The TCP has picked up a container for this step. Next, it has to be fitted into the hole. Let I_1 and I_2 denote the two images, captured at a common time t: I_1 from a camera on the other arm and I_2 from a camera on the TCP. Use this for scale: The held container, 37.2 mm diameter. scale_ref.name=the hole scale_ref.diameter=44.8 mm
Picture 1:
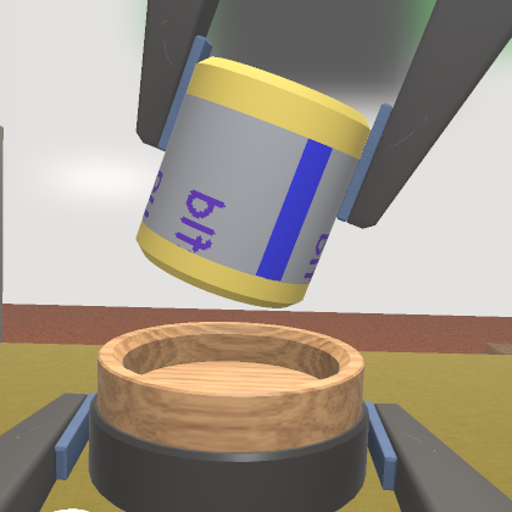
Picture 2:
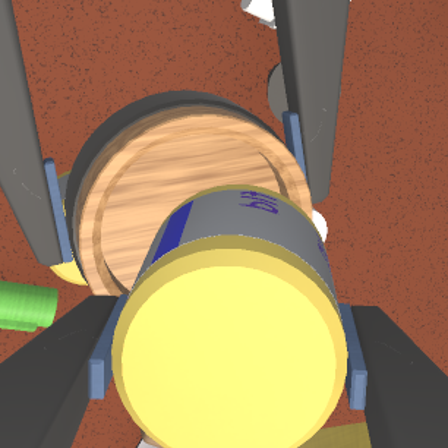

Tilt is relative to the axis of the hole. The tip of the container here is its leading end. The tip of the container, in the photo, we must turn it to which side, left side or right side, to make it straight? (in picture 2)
left

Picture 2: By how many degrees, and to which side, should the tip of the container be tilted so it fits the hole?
19° to the left

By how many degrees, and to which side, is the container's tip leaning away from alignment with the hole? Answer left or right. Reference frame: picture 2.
19 degrees, right

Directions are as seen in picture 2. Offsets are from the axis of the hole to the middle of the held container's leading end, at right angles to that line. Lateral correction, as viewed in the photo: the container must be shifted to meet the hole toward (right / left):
Left

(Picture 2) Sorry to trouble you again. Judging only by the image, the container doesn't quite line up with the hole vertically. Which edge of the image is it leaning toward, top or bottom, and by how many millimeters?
Bottom, 3 mm

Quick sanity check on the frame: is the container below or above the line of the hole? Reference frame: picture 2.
Below
